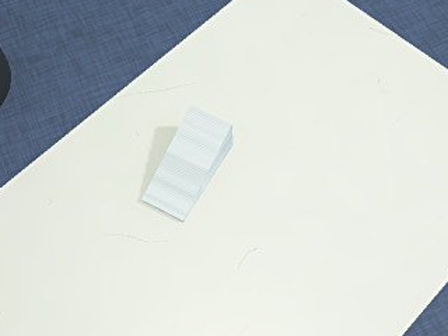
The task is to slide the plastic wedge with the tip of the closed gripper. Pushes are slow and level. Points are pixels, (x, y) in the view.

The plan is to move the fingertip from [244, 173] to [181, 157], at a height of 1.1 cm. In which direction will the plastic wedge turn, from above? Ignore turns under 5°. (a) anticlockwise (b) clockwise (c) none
b
